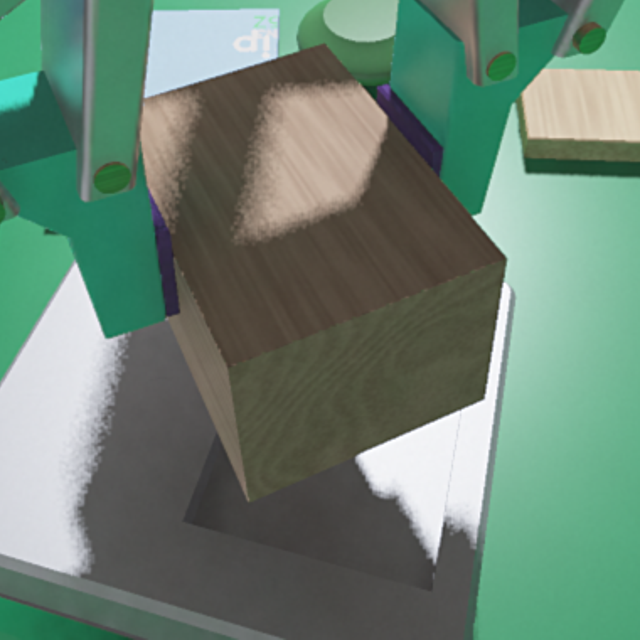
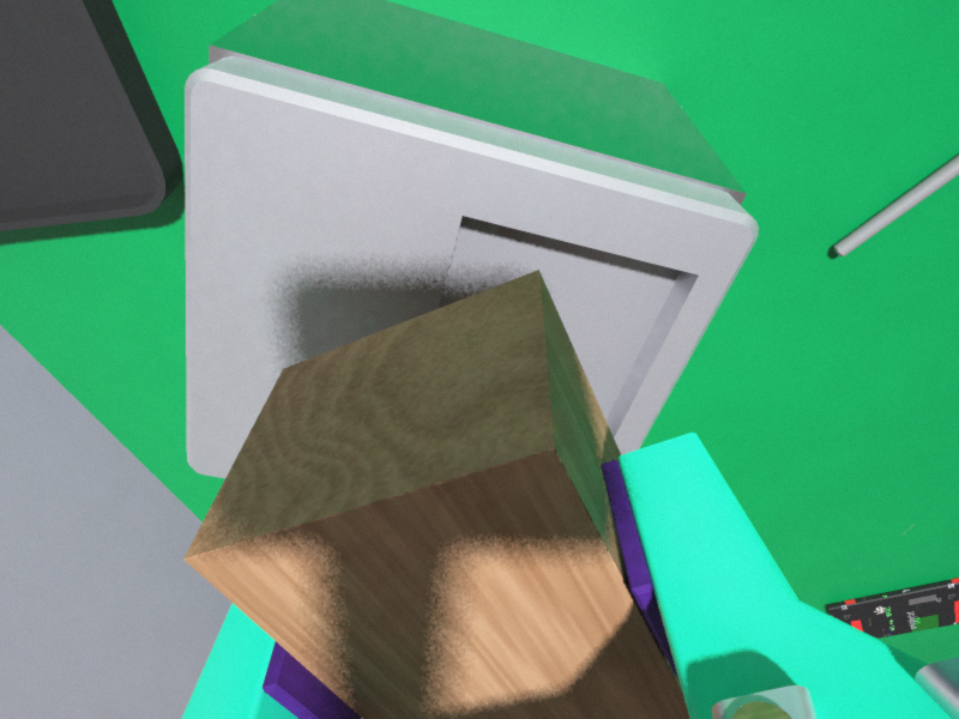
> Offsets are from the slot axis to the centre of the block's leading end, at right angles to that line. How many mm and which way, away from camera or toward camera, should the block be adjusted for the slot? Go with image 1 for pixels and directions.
1.7 mm toward the camera.

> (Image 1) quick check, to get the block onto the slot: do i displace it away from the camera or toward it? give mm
toward the camera, 1.7 mm

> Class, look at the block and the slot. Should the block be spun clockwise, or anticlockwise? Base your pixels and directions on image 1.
clockwise

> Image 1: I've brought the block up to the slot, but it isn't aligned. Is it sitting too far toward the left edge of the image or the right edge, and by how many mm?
The left edge, 9.2 mm

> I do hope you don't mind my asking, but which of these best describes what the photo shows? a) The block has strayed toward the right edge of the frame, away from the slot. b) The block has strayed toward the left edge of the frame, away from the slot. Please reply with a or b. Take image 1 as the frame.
b

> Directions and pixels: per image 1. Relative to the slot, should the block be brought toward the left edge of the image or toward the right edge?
It should be brought toward the right edge.

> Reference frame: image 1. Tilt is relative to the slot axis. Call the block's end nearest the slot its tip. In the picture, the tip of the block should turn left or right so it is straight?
left
